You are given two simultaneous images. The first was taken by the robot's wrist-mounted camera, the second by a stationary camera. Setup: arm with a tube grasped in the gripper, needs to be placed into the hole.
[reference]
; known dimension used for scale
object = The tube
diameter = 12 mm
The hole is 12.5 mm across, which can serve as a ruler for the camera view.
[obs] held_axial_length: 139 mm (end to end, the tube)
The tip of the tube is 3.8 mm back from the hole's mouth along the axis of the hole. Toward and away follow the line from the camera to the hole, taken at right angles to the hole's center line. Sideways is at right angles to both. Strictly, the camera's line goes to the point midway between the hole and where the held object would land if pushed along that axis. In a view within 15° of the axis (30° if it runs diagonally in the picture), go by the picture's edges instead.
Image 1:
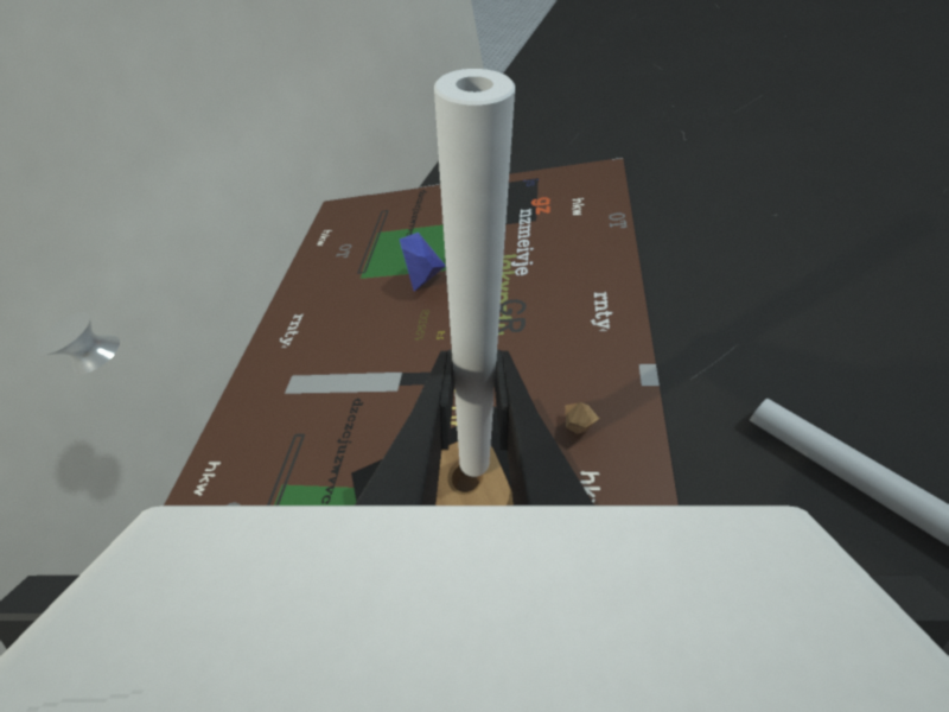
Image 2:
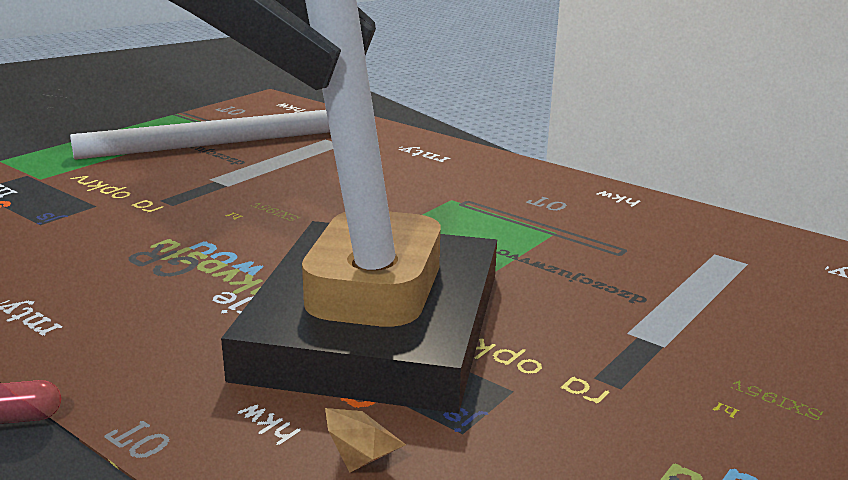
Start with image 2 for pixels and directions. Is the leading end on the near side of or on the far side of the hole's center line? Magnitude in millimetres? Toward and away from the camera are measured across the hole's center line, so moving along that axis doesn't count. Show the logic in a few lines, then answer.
Image 2: leading end at [374, 256], hole at [372, 258]
Image 1: leading end at [474, 462], hole at [465, 476]
Let g be the gap along the axis, d the offset away from image 2's camera, and s the offset to the right in image 2
s ≈ 0.7 mm
In image 2 it looks 0.6 mm out along the axis: 0.89 g + 0.45 d = 0.6
In image 1 it looks 6.1 mm across the axis (right is positive): -1.0 d - 0.05 s = 6.1
Solving: g = 3.8 mm, d = -6.1 mm
Final answer: Near side, 6.1 mm

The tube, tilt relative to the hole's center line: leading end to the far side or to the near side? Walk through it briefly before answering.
If it were straight, the tube would be seen about 63° from end-on
It's seen about 53° from end-on
Its top leans 63 - 53 = 10° to the near side, so its leading end points to the far side
Final answer: Far side

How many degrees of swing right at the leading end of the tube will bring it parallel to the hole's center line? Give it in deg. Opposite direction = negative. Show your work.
Leading end at [374, 256]
50 mm back along its center line: [348, 102]
If it were straight, that would be at [373, 88]
The difference has a component of 24.9 px left
At about 3.84 px/mm, that's 24.9 / 3.84 = 6.5 mm
Its top leans asin(6.5 / 50) = 7° that way, so its leading end points right
Final answer: -7
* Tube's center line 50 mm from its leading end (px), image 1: [474, 398]
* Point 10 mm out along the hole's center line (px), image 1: [459, 466]
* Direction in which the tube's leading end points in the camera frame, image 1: [0.00, 0.60, 0.80]
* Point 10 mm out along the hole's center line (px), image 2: [372, 228]
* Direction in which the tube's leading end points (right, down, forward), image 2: [0.10, 0.80, 0.59]
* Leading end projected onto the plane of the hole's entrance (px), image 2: [375, 268]
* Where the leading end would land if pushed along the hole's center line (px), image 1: [476, 465]
